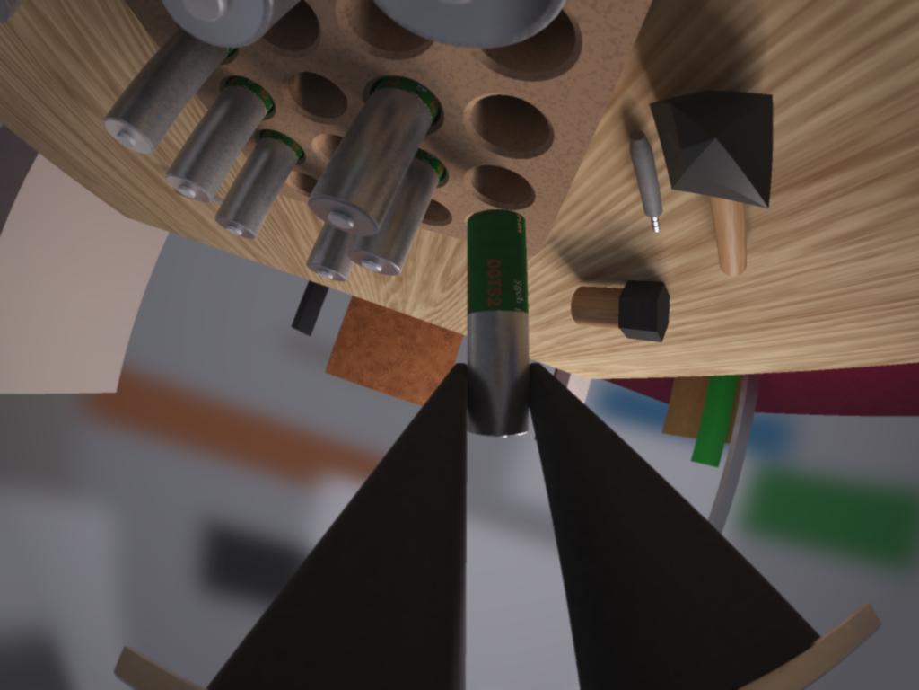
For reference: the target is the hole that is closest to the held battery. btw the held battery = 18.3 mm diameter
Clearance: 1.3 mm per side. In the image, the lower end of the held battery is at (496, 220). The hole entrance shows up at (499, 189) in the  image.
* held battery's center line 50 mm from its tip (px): (498, 381)
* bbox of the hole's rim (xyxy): [468, 168, 530, 207]
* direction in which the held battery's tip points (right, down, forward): [0.00, -1.00, 0.07]
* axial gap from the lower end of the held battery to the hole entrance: 1.01 cm
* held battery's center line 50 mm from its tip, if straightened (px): (445, 372)
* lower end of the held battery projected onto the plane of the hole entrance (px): (504, 195)
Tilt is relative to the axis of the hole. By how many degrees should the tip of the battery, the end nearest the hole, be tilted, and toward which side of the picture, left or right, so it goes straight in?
18.1° to the right
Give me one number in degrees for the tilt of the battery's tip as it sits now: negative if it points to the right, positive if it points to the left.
+18.1°
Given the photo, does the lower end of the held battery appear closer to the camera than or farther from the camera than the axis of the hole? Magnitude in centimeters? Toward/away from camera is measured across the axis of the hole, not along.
farther, 0.27 cm
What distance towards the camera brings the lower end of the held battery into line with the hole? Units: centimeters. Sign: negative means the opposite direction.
0.27
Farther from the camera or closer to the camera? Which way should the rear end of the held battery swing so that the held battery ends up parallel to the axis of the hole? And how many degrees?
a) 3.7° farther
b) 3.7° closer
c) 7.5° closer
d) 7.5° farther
b
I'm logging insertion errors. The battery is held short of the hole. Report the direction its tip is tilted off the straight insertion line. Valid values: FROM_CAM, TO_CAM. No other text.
TO_CAM
